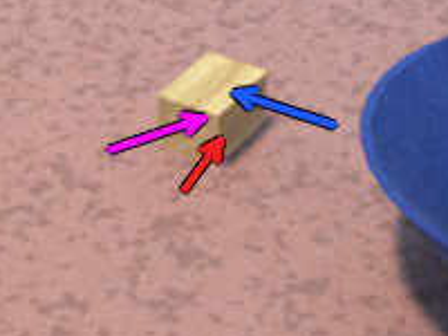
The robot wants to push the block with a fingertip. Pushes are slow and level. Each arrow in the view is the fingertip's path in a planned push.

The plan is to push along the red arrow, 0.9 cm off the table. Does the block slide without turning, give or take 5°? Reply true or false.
false
